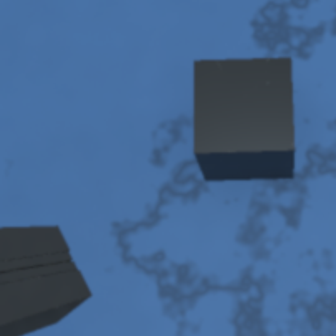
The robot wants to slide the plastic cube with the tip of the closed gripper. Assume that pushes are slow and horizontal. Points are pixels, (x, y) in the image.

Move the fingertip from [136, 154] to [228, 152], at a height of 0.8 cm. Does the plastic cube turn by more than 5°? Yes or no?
Yes
